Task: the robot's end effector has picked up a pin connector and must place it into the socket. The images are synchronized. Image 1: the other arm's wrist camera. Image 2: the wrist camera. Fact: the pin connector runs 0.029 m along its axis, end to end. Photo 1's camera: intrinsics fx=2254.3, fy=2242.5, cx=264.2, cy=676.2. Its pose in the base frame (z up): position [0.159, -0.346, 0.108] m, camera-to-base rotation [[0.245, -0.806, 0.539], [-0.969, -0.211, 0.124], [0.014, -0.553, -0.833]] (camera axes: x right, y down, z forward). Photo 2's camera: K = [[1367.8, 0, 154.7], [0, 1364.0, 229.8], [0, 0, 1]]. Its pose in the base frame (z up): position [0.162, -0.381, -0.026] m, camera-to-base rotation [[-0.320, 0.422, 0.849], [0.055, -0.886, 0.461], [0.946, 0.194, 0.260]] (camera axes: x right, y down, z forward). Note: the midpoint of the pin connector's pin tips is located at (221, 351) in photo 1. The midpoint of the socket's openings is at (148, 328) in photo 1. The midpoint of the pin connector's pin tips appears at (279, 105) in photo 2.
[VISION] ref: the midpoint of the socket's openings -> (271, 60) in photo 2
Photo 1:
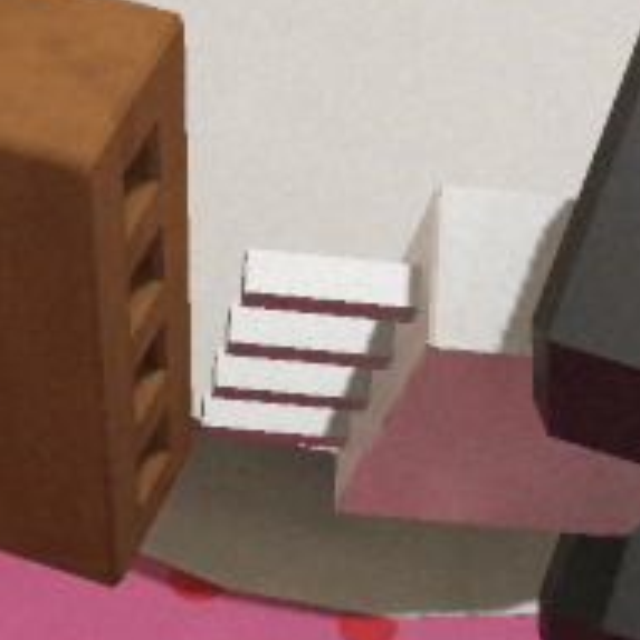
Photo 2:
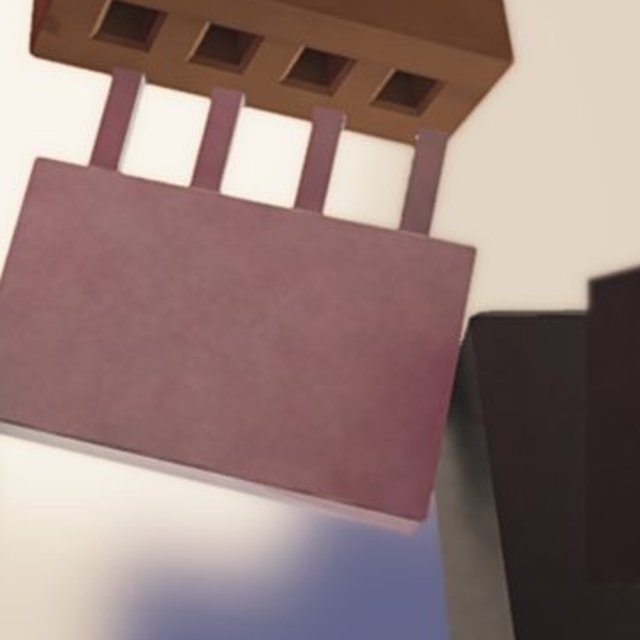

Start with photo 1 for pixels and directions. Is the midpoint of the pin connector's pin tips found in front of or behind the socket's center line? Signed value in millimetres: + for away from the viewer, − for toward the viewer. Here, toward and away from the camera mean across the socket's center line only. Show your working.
Photo 1: leading end at (221, 351), socket at (148, 328)
Photo 2: leading end at (279, 105), socket at (271, 60)
Let g be the gap along the axis, d the offset away from photo 1's camera, and s the offset downward in photo 1
s ≈ 0.0 mm
In photo 1 it looks 4.4 mm out along the axis: 0.96 g + 0.28 d = 4.4
In photo 2 it looks 0.4 mm across the axis (right is positive): -0.97 d - 0.26 s = 0.4
Solving: g = 4.7 mm, d = -0.4 mm
=> -0.4
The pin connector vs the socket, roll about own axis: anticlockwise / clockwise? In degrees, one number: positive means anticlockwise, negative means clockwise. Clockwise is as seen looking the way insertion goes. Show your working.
Across its leading end, its midline runs from (220, 370) to (222, 331)
Matched to the socket, that would run from (220, 366) to (221, 335)
So it's rolled about 21° anticlockwise
=> +21
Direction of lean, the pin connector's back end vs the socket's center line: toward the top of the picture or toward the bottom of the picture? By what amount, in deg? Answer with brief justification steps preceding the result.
Leading end at (221, 351)
10 mm back along its center line: (389, 367)
If it were straight, that would be at (381, 400)
The difference has a component of 33.9 px toward the top of the picture
At about 17.2 px/mm, that's 33.9 / 17.2 = 2.0 mm
Its back end leans asin(2.0 / 10) = 12° that way, so its leading end points toward the bottom of the picture
=> 12 degrees up
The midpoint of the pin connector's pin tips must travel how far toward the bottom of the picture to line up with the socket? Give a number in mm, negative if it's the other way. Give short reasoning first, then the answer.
Leading end at (221, 351), socket at (148, 328)
Gap along the axis ≈ 4.8 mm
Pushed straight in, it lands at (146, 328)
Its miss has a component of 0.8 px toward the bottom of the picture
Scale that way ≈ 16.98 px/mm
Offset = 0.8 / 16.98 = 0.0 mm
=> 0.0
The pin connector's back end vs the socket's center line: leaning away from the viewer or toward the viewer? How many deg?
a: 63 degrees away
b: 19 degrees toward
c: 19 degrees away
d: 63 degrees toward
c
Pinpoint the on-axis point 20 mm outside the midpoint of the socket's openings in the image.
(468, 425)
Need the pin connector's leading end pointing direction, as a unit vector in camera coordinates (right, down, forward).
[-0.99, -0.08, -0.11]
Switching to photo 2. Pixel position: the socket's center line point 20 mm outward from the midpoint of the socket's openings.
(281, 271)
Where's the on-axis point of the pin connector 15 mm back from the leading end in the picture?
(235, 286)
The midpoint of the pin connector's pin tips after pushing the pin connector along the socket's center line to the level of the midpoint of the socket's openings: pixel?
(276, 59)
